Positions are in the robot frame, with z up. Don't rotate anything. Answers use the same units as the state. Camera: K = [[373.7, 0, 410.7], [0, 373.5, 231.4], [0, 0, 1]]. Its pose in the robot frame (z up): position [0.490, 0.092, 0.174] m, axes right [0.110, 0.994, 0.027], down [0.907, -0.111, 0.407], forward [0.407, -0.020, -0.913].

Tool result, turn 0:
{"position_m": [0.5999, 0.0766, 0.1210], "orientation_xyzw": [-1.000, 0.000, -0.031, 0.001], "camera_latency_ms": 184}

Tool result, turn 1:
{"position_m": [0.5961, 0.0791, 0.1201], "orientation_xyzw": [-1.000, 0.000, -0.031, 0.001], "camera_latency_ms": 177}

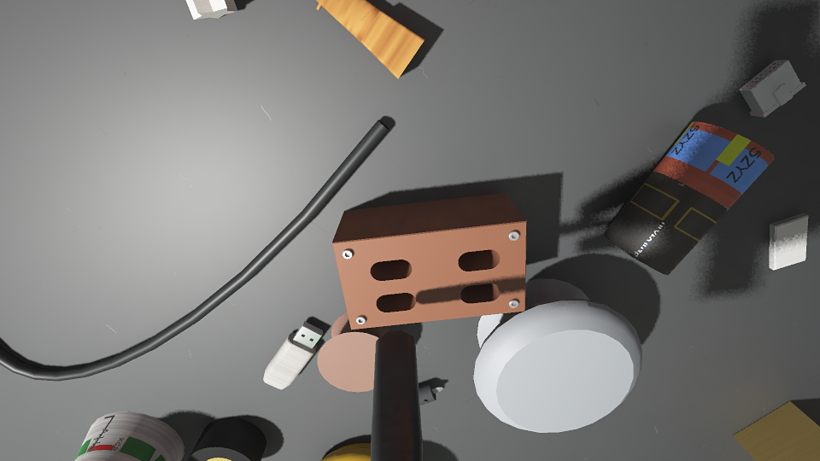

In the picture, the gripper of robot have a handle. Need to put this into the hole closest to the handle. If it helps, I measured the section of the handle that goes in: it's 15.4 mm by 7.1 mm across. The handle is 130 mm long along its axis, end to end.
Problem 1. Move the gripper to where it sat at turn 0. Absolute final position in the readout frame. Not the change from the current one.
[0.5999, 0.0766, 0.1210]

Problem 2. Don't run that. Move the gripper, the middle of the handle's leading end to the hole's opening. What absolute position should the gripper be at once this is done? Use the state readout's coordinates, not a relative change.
[0.5943, 0.0794, 0.1011]

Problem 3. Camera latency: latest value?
177 ms

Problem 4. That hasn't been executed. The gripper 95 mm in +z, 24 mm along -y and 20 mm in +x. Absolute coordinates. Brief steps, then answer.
Now at [0.5961, 0.0791, 0.1201]
Move by [0.0200, -0.0240, 0.0950]
x: 0.5961 + 0.0200 = 0.6161
y: 0.0791 - 0.0240 = 0.0551
z: 0.1201 + 0.0950 = 0.2151
Answer: [0.6161, 0.0551, 0.2151]
